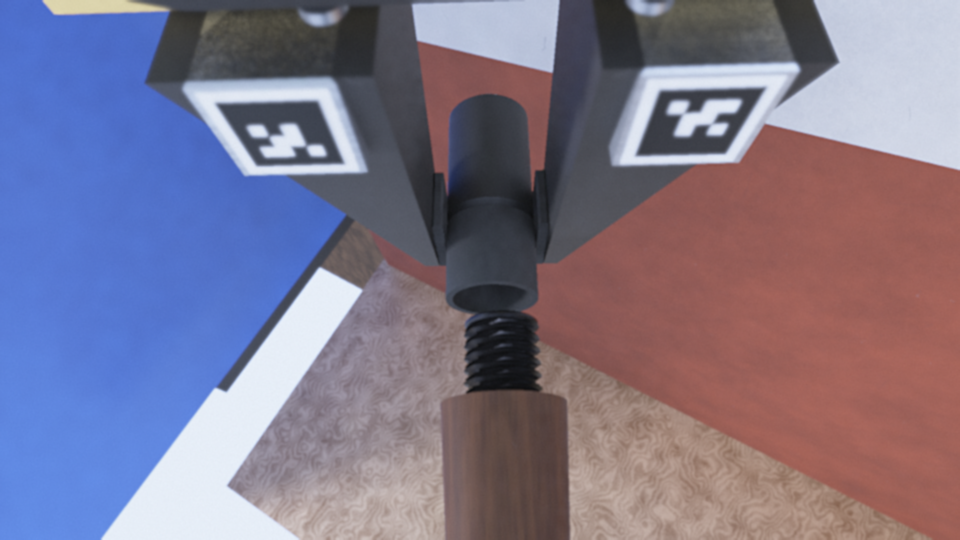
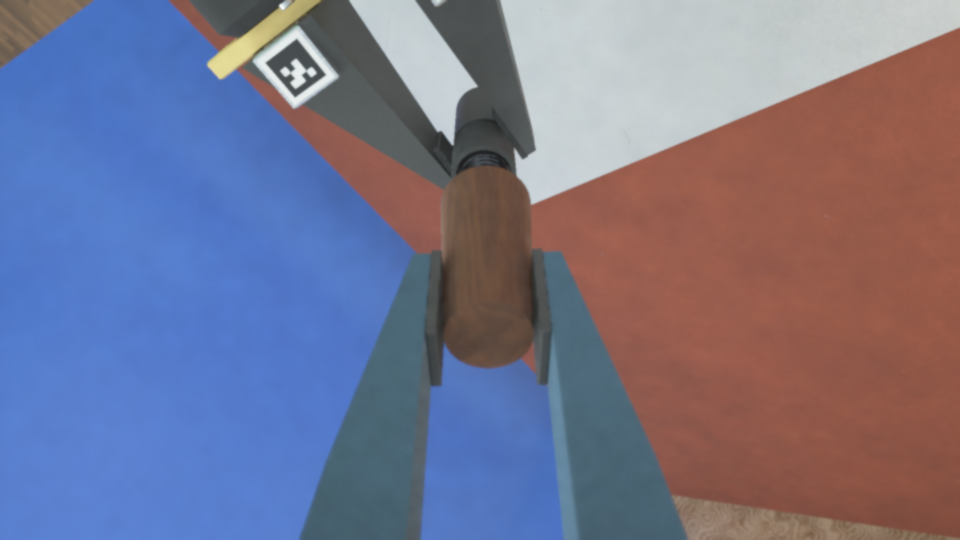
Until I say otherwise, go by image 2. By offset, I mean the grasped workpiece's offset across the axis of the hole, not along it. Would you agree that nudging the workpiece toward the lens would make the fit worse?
Yes
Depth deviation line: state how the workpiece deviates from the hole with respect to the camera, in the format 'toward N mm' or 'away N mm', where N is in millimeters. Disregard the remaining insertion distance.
toward 3 mm
